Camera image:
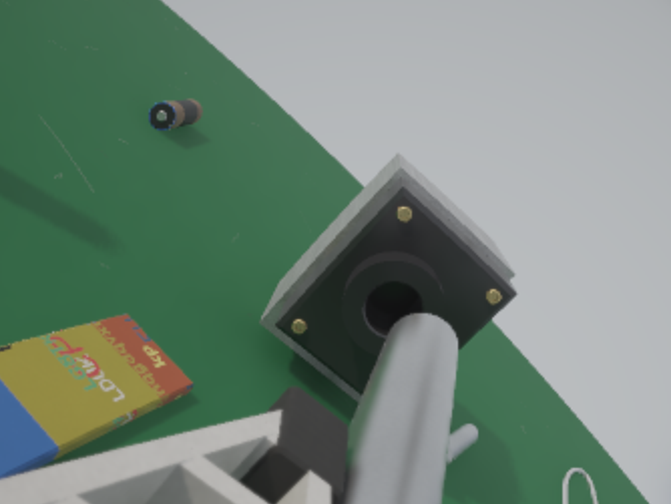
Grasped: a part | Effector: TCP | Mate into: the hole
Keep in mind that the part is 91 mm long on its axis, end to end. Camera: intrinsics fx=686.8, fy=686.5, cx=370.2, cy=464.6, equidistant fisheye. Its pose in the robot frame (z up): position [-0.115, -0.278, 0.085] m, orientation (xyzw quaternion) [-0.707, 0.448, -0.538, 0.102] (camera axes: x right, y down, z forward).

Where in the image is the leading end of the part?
(422, 348)
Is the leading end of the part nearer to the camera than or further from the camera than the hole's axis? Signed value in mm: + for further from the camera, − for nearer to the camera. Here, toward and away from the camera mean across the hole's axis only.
-5.6
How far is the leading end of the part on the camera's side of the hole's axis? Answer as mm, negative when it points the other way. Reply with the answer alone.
+5.6
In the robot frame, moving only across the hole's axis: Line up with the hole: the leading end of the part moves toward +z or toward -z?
-z
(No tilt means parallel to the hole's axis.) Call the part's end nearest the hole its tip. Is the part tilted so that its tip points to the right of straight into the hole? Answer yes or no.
yes
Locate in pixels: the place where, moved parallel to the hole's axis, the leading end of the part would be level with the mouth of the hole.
(414, 289)
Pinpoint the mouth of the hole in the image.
(393, 310)
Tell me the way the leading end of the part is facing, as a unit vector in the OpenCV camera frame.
[0.15, -0.48, 0.87]
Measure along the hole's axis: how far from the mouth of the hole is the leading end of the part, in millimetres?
43.5 mm
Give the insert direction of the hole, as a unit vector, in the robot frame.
[1.00, 0.00, 0.00]
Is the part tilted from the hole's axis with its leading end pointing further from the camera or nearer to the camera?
further
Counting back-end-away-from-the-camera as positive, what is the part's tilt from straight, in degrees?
-4 degrees
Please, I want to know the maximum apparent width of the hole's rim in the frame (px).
58 px
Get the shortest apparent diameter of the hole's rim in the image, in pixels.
54 px
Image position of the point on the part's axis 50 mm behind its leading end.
(394, 453)
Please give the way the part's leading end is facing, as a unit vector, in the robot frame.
[0.99, -0.13, 0.05]
